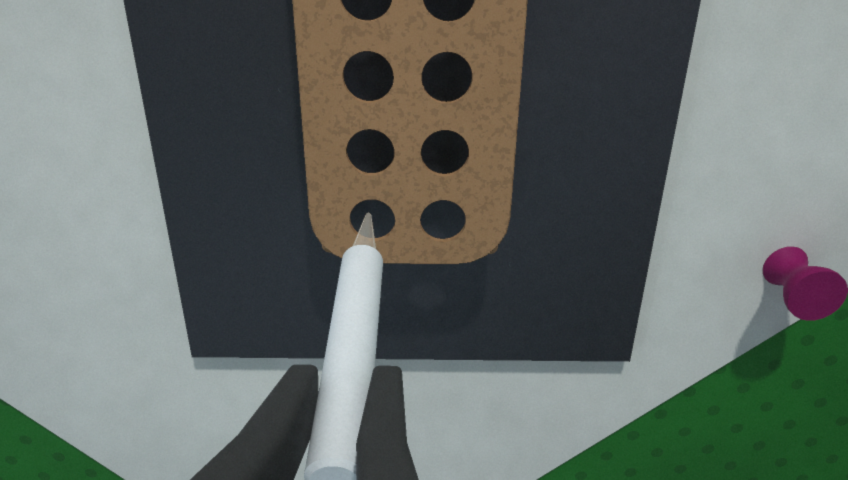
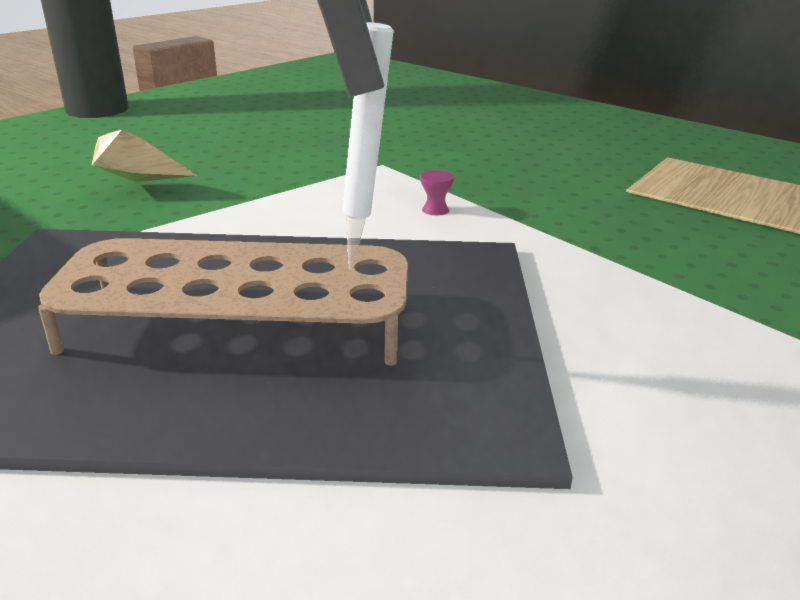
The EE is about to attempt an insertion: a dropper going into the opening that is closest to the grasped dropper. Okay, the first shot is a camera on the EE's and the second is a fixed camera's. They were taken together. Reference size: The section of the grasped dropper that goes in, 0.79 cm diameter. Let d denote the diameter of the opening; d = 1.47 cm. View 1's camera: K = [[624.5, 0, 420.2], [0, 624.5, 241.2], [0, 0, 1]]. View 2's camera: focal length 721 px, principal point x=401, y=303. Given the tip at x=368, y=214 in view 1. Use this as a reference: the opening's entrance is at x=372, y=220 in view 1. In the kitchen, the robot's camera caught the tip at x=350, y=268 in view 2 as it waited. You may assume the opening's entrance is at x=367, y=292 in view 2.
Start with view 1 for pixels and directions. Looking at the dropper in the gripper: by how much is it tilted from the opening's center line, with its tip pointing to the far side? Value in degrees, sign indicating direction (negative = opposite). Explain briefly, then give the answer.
Tip at x=368, y=214
50 mm back along its center line: x=354, y=325
If it were straight, that would be at x=350, y=305
The difference has a component of 20.2 px to the far side
At about 3.66 px/mm, that's 20.2 / 3.66 = 5.5 mm
Its back end leans asin(5.5 / 50) = 6° that way, so its tip points to the near side
=> -6
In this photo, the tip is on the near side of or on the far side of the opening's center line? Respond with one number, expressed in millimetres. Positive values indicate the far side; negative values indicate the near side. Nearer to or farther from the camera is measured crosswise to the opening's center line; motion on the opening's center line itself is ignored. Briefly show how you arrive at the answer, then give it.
View 1: tip at x=368, y=214, opening at x=372, y=220
View 2: tip at x=350, y=268, opening at x=367, y=292
Let g be the gap along the axis, d the offset away from view 1's camera, and s the offset to the right in view 1
s ≈ -1.4 mm
In view 1 it looks -1.4 mm out along the axis: 0.42 g + 0.91 d + 0.01 s = -1.4
In view 2 it looks 9.5 mm out along the axis: 0.87 g - 0.13 d + 0.48 s = 9.5
Solving: g = 10.7 mm, d = -6.5 mm
=> -6.5
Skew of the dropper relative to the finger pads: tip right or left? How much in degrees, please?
left, 1 degree
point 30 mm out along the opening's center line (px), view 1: x=364, y=266
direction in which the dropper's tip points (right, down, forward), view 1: [0.00, -0.55, 0.84]
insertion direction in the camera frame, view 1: [0.01, -0.45, 0.89]
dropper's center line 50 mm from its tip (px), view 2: x=364, y=146
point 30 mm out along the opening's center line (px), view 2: x=367, y=224
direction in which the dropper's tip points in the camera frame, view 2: [-0.13, 0.86, 0.50]
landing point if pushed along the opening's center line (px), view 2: x=350, y=292
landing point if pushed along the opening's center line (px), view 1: x=371, y=200
